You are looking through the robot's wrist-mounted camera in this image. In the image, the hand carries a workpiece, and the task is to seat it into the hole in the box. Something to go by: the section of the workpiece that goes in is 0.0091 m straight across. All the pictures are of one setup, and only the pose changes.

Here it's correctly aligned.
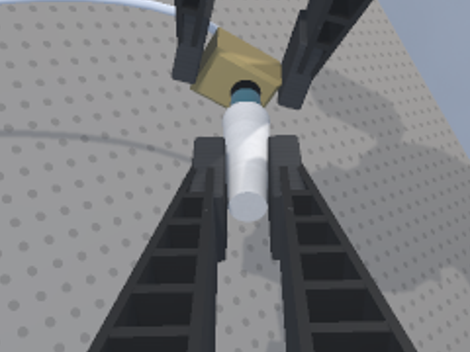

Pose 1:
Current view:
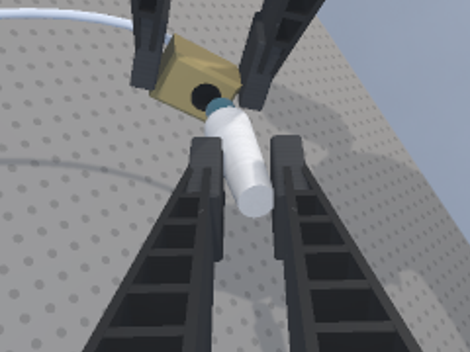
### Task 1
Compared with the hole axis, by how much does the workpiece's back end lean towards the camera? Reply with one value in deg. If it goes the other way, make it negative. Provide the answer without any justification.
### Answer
1.6
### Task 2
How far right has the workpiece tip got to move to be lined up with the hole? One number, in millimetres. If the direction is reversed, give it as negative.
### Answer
-3.6
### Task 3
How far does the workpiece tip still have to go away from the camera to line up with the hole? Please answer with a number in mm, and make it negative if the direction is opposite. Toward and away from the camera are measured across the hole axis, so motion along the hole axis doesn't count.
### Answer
-2.9
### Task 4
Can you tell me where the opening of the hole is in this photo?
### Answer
(206, 97)
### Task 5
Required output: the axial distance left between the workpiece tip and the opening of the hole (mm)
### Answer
4.5 mm

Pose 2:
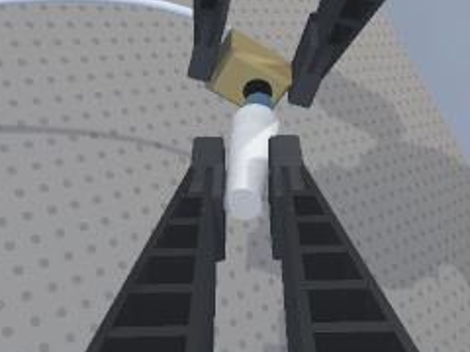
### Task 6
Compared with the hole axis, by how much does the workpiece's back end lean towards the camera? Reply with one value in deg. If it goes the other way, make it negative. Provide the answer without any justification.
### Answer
3.0
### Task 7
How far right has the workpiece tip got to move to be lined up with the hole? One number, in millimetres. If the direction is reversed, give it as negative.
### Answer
-0.1
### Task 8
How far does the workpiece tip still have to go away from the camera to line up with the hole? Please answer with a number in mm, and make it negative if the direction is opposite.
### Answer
1.8
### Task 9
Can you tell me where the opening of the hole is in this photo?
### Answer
(257, 91)
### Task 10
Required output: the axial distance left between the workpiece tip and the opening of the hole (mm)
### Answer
12.1 mm

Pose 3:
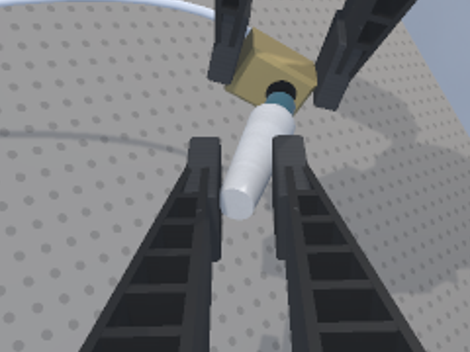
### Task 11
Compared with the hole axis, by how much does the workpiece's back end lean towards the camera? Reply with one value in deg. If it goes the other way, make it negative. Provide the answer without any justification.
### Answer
3.2
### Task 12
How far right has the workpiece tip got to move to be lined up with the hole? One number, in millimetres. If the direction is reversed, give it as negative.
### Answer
0.4
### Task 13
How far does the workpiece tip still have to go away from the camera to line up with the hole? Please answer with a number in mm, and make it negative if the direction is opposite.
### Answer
-1.4
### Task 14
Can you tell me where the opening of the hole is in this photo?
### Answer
(281, 94)
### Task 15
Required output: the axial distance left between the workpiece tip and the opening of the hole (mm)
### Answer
3.8 mm

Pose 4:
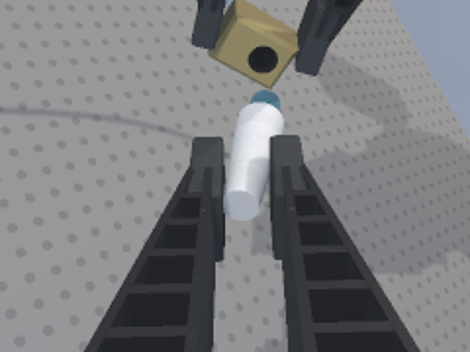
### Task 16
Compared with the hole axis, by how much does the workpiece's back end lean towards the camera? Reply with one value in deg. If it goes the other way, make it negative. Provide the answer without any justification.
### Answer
1.5
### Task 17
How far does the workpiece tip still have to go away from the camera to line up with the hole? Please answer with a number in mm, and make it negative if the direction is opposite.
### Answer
-7.4
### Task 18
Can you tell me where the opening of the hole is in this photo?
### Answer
(263, 60)
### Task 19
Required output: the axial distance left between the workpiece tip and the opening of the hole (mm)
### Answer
14.0 mm

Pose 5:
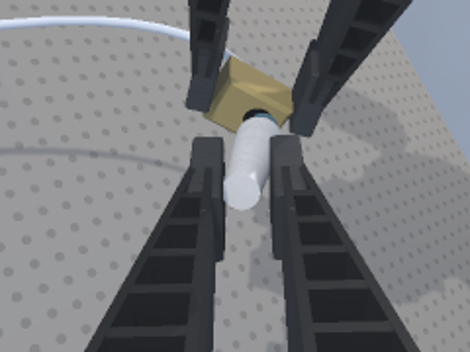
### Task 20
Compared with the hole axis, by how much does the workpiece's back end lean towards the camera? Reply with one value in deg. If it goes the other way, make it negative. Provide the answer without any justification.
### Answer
14.9
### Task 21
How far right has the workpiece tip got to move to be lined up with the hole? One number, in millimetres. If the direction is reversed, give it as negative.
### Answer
-1.8
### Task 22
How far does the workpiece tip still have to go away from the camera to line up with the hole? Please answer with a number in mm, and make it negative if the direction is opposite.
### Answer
0.4
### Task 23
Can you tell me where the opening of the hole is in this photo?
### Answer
(257, 121)
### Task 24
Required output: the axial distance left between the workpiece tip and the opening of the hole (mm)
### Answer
4.1 mm

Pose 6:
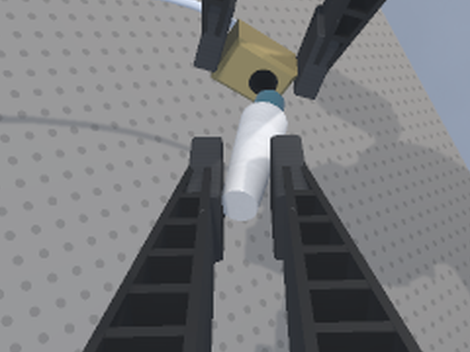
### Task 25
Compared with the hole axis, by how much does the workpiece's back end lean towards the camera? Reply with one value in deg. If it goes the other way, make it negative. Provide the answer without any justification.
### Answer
1.1
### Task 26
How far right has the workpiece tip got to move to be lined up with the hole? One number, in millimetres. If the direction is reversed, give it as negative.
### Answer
-1.6
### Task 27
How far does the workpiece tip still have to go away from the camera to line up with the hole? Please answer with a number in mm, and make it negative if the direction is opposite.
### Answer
1.1
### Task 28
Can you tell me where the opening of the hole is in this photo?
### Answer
(263, 82)
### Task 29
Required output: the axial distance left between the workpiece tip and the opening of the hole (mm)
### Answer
15.1 mm

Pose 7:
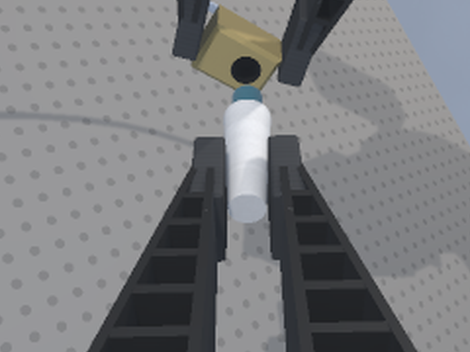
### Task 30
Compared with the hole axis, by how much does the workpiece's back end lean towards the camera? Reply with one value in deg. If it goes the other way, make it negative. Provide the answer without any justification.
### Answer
-1.3
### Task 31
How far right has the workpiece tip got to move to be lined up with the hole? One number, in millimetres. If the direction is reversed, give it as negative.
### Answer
-0.3
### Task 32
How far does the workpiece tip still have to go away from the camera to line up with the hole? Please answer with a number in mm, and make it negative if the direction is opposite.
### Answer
-3.9
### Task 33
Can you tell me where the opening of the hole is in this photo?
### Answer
(245, 70)
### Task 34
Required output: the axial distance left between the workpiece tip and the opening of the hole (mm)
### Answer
10.1 mm
